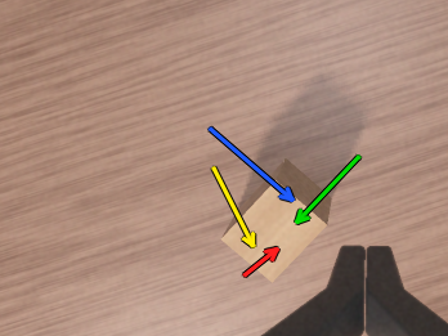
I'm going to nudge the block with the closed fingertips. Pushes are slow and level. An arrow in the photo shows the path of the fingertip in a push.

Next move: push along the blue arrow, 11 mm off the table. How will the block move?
It slides, and turns clockwise by about 45° (seen from above).
